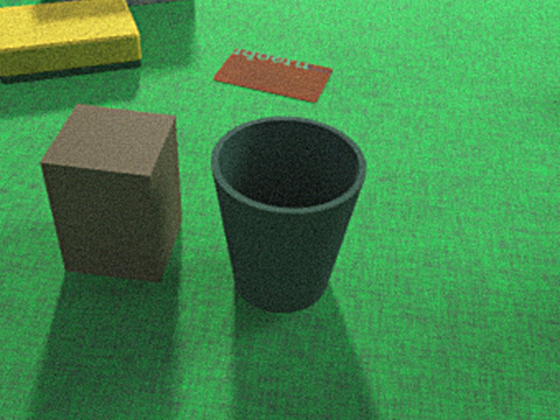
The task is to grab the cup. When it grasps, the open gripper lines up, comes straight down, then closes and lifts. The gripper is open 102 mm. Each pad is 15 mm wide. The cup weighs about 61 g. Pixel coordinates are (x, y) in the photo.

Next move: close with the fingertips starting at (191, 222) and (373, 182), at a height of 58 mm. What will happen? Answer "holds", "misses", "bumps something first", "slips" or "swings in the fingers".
holds
